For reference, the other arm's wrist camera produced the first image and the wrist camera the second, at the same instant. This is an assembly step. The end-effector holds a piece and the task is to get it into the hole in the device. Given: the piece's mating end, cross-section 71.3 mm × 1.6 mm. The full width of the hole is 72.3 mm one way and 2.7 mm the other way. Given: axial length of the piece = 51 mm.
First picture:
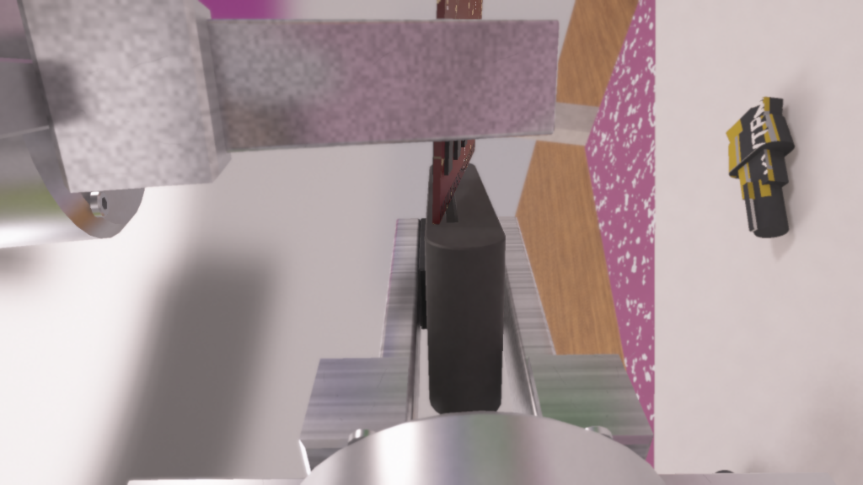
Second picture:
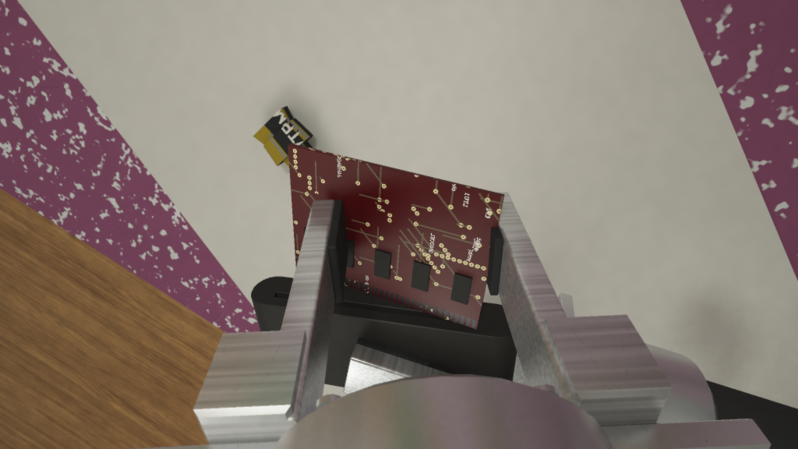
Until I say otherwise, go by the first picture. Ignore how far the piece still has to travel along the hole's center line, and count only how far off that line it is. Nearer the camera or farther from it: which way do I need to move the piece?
Farther from it.
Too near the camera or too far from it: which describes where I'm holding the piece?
Too near the camera.
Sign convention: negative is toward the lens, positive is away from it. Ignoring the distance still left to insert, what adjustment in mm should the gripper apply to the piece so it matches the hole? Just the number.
4.8
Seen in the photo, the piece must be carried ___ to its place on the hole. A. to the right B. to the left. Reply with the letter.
B
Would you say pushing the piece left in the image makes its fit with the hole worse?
No
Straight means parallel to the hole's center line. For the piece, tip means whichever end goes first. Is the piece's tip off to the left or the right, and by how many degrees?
The left, 2°
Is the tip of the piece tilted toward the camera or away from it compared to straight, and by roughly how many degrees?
Away from the camera, 5°
